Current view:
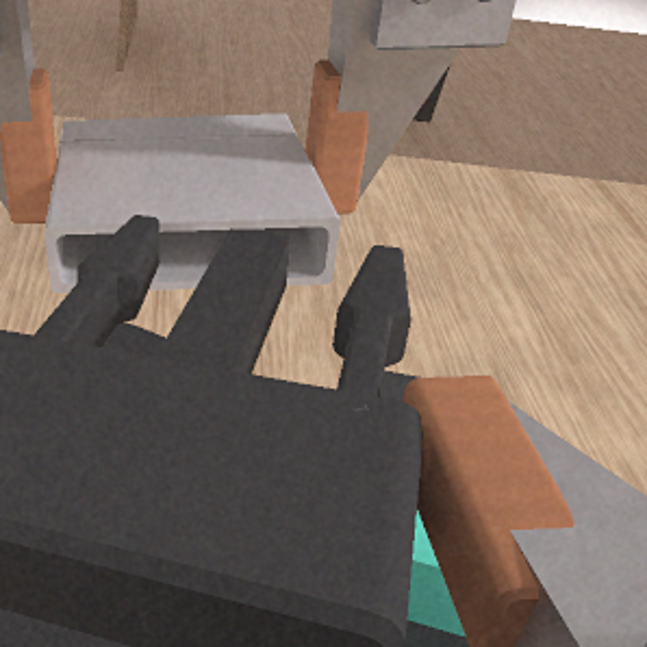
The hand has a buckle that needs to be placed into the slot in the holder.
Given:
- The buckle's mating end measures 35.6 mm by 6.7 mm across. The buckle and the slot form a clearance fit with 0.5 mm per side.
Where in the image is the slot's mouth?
(192, 256)
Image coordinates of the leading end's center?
(259, 256)
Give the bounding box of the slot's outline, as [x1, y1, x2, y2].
[54, 226, 330, 285]
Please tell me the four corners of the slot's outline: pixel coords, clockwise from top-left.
(54, 235), (330, 226), (323, 276), (59, 285)
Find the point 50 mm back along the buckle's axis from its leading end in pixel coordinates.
(104, 576)
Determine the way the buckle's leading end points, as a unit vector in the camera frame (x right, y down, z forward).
[0.33, -0.56, 0.76]
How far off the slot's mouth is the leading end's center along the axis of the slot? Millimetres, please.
11.5 mm
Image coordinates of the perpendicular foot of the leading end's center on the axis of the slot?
(199, 301)
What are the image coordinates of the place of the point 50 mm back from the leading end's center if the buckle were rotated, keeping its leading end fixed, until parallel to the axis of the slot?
(365, 616)
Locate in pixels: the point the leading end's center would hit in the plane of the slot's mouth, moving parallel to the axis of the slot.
(246, 213)
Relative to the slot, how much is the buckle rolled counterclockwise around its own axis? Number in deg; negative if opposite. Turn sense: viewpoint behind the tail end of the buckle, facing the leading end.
0
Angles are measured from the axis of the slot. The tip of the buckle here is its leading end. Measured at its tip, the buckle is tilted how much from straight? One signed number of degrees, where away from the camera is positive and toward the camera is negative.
+6°
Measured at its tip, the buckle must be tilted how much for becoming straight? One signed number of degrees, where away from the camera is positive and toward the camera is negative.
-6°
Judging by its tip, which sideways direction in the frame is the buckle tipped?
Right
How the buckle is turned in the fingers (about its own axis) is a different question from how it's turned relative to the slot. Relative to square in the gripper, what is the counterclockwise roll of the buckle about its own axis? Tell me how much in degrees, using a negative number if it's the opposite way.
0
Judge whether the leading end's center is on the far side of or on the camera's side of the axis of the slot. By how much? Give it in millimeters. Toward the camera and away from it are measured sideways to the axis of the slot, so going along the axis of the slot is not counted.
Camera's side, 4.3 mm
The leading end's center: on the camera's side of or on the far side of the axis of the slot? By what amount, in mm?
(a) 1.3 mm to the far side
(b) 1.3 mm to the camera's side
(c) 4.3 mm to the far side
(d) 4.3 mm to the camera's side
d
